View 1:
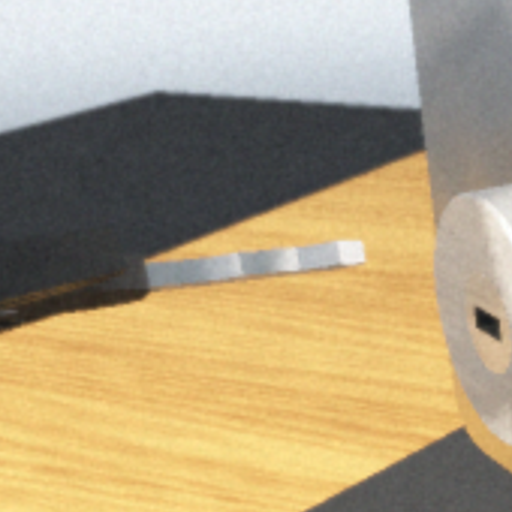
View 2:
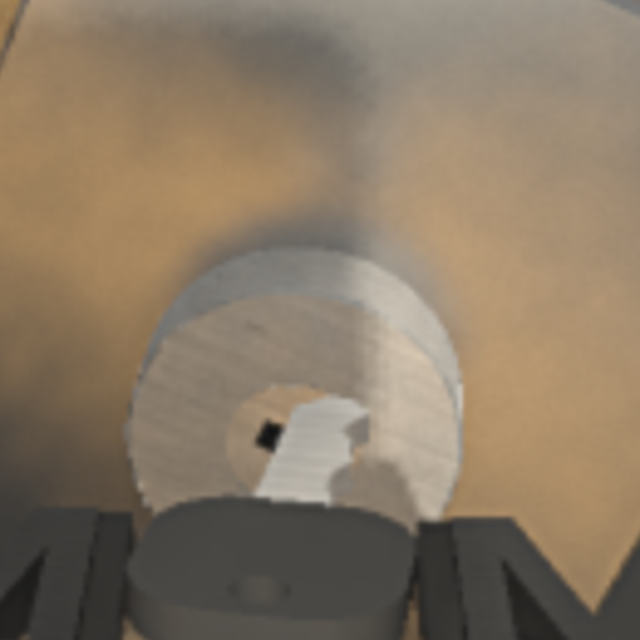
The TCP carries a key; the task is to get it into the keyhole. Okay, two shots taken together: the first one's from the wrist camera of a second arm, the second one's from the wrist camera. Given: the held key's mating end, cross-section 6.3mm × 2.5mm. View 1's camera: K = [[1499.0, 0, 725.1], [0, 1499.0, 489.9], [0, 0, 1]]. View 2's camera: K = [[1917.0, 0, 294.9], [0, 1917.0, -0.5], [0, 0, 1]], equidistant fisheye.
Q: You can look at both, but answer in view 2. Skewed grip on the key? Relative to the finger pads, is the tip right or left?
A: right
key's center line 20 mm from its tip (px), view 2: (301, 507)
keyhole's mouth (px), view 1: (488, 323)
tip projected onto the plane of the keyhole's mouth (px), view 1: (478, 229)
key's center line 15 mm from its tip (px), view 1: (222, 269)
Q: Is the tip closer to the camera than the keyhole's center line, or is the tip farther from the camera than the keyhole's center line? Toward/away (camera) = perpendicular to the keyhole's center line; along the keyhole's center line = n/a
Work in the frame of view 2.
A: closer
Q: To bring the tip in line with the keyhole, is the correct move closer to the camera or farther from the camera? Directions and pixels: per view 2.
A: farther
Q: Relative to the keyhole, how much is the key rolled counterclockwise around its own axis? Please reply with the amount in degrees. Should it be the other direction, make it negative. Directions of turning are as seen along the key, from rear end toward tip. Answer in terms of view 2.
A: 22
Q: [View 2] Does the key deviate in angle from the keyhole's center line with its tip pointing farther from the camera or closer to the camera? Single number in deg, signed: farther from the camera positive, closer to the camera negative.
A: 4
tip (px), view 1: (361, 252)
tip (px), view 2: (338, 411)
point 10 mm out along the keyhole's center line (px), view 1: (409, 341)
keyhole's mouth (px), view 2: (293, 445)
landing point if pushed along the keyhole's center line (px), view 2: (345, 342)
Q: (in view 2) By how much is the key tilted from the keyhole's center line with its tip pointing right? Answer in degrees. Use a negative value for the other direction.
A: 6
